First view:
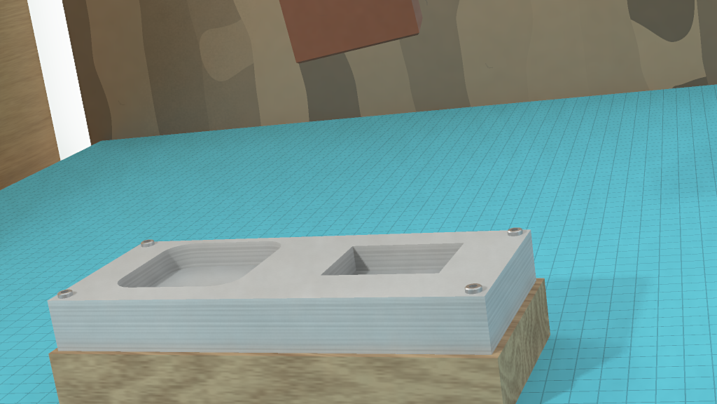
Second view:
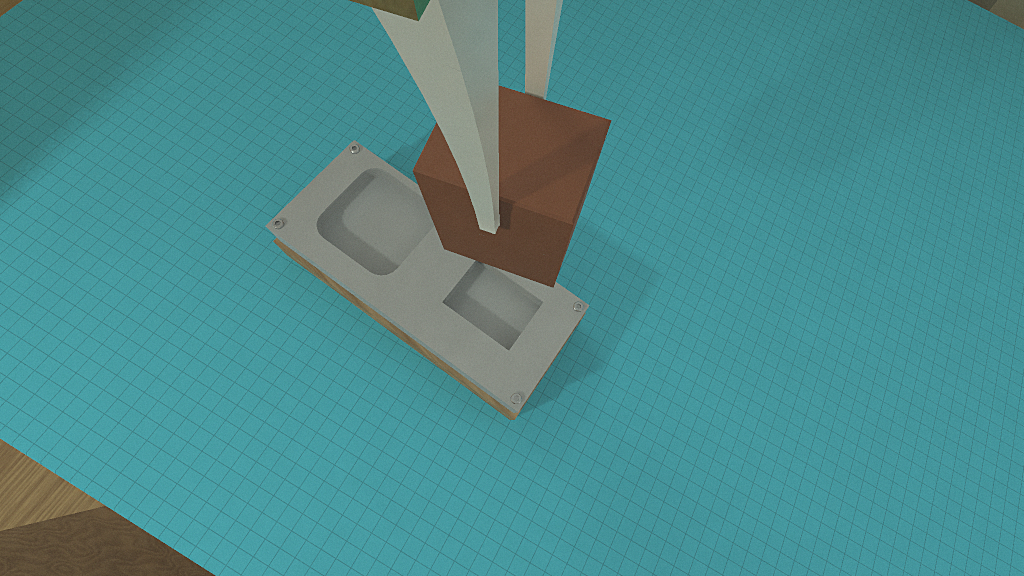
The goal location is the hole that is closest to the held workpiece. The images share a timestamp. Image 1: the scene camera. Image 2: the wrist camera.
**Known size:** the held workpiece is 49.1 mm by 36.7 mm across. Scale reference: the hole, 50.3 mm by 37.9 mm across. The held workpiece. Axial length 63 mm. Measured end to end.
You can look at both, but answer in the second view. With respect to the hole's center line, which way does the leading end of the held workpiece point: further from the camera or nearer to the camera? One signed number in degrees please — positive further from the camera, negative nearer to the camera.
+2.3
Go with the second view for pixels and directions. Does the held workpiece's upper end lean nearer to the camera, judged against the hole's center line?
Yes
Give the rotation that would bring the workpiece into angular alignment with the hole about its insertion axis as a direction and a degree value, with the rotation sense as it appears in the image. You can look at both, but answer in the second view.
clockwise 14.6 deg
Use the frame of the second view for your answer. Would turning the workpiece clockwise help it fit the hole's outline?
Yes.
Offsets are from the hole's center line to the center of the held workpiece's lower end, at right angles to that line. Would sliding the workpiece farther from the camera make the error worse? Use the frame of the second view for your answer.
Yes
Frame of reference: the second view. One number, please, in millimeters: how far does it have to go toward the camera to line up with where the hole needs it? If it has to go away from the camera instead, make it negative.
+8 mm
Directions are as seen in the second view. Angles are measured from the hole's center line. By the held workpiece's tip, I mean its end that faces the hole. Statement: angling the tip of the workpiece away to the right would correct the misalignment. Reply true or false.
false
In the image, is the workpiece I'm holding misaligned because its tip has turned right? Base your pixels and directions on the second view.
Yes
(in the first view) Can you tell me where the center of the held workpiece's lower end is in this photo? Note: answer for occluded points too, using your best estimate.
(361, 41)
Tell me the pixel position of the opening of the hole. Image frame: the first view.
(393, 258)
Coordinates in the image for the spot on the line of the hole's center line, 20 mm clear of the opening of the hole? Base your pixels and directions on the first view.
(386, 212)
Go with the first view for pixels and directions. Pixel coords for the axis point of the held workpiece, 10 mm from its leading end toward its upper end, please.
(355, 17)
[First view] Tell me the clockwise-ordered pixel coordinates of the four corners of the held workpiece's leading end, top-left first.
(310, 47), (421, 20), (417, 34), (298, 63)
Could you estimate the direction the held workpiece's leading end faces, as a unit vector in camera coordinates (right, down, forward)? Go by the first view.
[0.25, 0.93, 0.28]
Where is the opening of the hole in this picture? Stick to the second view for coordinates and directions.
(493, 302)
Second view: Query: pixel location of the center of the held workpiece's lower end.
(513, 231)
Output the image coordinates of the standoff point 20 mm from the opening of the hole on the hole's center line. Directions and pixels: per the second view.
(496, 293)
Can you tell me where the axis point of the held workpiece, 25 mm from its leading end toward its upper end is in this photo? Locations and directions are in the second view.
(513, 204)
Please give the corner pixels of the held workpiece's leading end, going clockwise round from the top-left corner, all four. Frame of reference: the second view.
(477, 180), (578, 214), (552, 286), (446, 248)
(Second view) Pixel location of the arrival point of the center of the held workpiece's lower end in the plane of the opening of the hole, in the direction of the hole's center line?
(495, 290)
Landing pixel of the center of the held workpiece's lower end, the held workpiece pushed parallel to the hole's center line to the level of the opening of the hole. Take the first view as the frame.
(391, 253)
